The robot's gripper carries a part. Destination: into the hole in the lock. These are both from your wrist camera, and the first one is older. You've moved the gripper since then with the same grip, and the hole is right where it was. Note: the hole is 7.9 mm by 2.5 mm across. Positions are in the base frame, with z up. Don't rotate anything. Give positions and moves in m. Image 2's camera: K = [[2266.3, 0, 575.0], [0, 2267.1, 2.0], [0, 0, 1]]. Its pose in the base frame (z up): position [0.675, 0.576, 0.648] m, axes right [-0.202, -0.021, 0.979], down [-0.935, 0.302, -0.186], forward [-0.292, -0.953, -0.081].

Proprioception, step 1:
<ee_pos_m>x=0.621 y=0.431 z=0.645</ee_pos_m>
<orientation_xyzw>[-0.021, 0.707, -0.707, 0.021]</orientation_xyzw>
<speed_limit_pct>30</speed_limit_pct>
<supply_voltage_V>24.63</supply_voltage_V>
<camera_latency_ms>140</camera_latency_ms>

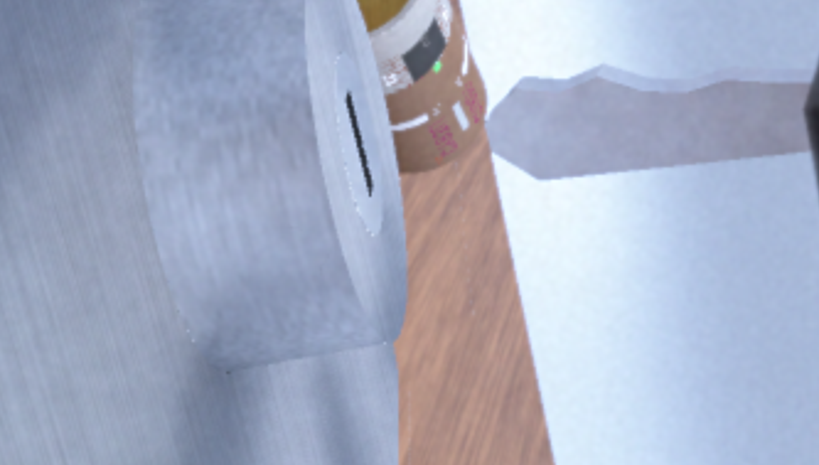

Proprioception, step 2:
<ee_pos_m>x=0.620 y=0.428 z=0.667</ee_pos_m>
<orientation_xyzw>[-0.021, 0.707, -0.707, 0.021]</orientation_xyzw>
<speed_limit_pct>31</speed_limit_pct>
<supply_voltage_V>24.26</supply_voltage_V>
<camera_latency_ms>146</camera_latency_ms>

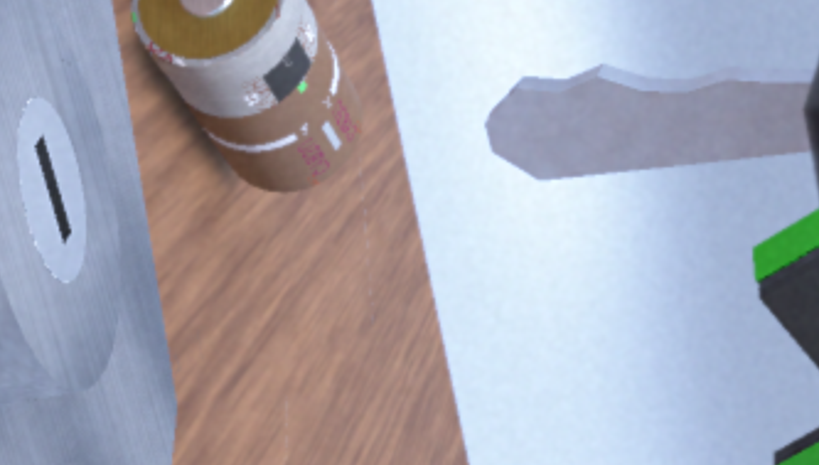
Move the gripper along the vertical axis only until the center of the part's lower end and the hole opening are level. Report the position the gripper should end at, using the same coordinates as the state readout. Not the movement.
x=0.620 y=0.428 z=0.635
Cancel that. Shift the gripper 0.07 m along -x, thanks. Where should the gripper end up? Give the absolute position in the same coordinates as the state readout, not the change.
x=0.550 y=0.428 z=0.667
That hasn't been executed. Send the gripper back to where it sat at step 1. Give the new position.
x=0.621 y=0.431 z=0.645
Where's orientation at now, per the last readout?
[-0.021, 0.707, -0.707, 0.021]
